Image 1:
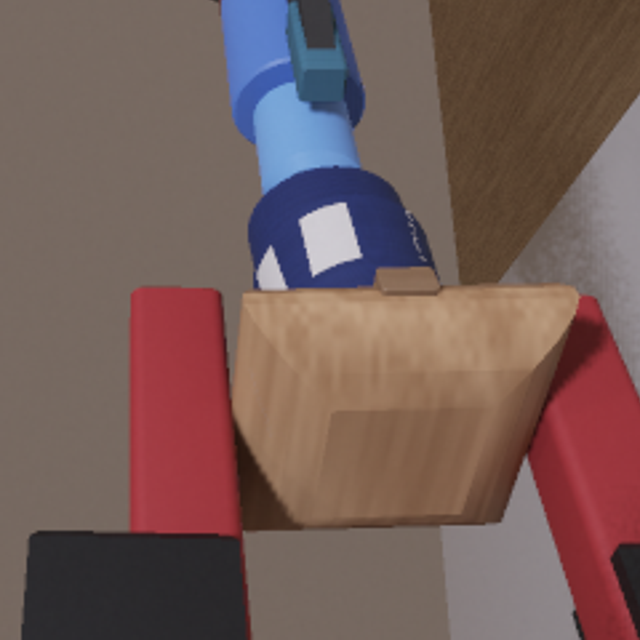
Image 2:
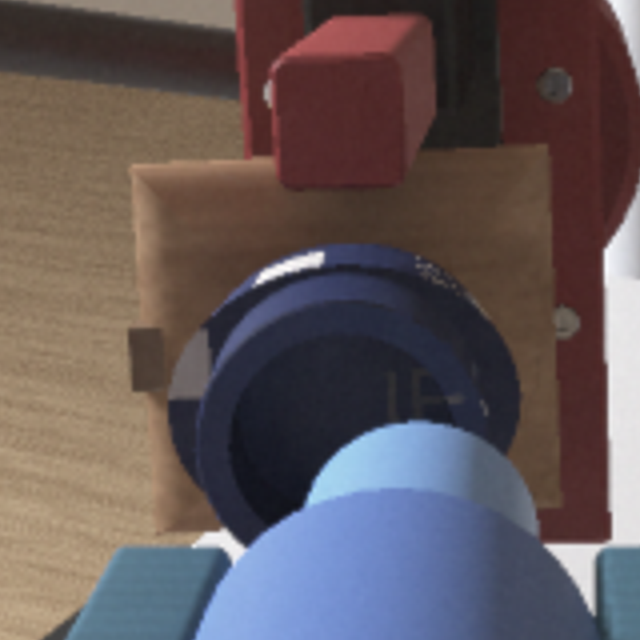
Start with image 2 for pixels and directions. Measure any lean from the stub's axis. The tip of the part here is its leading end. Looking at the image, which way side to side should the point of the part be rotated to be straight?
Left

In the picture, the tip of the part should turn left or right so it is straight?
left

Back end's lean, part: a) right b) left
b

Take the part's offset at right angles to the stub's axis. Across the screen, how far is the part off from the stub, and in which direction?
7.3 mm to the left

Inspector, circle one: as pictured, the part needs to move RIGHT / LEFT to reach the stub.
Right

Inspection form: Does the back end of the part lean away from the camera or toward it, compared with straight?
The back end leans 5° away from the camera.

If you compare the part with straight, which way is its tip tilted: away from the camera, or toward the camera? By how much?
Toward the camera, 5 degrees
